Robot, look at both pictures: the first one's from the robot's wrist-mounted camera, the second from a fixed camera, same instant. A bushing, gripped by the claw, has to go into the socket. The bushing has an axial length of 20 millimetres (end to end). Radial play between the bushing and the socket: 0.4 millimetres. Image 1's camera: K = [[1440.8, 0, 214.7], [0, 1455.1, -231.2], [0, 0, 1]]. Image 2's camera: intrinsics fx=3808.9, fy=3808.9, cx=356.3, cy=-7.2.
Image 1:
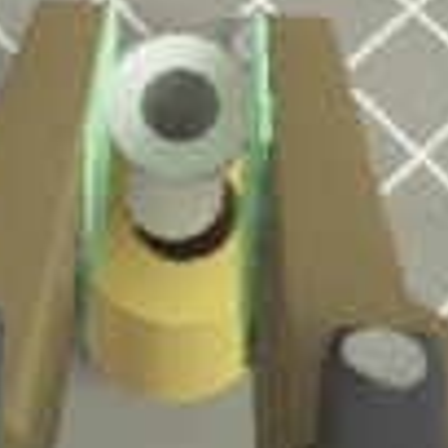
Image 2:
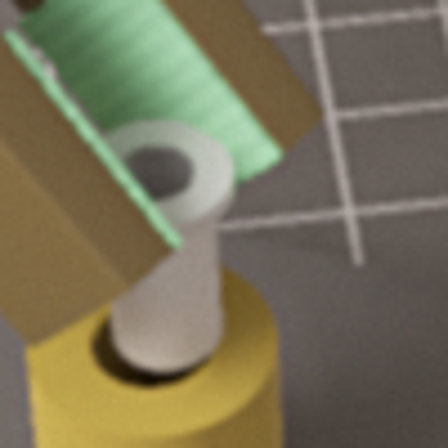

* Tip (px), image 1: [173, 189]
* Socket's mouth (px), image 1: [182, 206]
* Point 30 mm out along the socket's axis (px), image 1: [193, 74]
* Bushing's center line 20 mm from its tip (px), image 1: [179, 104]
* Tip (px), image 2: [167, 329]
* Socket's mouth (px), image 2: [152, 342]
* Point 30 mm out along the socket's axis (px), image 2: [134, 104]
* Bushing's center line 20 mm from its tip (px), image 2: [156, 172]
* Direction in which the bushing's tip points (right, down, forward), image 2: [0.02, 0.74, 0.67]
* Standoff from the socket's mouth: 1.6 mm
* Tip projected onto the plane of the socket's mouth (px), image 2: [168, 341]
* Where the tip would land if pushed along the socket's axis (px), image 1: [173, 195]

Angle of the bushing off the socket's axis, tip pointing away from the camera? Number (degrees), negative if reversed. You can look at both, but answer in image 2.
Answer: 0

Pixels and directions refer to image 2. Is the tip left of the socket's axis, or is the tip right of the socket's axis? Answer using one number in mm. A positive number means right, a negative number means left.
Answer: +1.5

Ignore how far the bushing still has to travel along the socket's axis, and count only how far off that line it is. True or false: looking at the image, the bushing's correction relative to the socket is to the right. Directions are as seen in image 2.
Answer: False
